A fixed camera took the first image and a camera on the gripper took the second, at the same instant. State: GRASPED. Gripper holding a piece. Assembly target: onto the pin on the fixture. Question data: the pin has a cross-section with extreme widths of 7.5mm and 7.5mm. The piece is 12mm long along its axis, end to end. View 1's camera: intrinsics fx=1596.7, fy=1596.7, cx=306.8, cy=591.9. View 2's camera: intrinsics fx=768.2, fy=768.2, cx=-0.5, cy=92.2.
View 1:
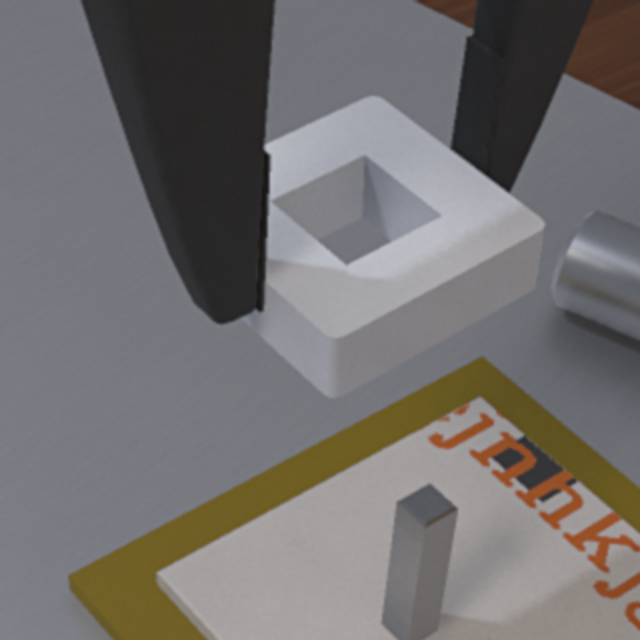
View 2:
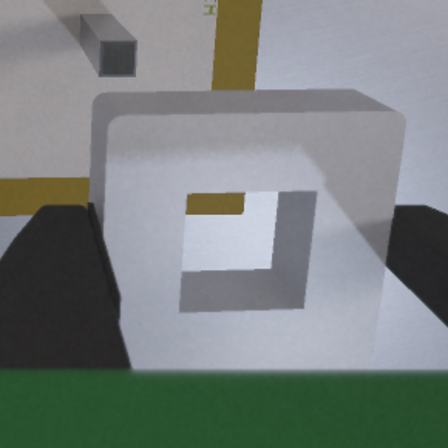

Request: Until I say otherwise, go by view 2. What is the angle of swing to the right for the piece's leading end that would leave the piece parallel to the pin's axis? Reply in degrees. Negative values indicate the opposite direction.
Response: 2
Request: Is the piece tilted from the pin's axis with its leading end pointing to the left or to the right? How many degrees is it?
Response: 2 deg left
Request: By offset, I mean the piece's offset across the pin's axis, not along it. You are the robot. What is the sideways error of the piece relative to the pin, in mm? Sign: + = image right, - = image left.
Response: +8 mm
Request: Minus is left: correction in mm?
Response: -8 mm
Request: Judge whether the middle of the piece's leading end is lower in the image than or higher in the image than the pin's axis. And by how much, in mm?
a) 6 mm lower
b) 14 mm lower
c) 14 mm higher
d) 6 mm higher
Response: b
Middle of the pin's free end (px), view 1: x=427, y=502
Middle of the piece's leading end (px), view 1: x=353, y=270
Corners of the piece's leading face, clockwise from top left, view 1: x=169, y=254, x=372, y=155, x=540, y=287, x=331, y=403
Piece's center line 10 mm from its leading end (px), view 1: x=355, y=217
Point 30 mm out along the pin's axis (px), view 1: x=447, y=372
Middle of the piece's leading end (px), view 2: x=218, y=217
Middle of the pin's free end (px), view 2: x=118, y=59
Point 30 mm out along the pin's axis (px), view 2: x=149, y=99
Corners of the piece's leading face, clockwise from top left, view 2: x=92, y=91, x=362, y=87, x=331, y=329, x=84, y=337
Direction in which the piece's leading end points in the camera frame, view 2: [-0.06, -0.26, 0.96]
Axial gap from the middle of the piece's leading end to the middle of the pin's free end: 44 mm
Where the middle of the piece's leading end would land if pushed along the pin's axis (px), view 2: x=155, y=127
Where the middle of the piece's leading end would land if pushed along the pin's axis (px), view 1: x=336, y=473
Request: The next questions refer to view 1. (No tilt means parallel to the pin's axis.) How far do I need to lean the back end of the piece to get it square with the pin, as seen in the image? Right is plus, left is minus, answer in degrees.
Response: 2°
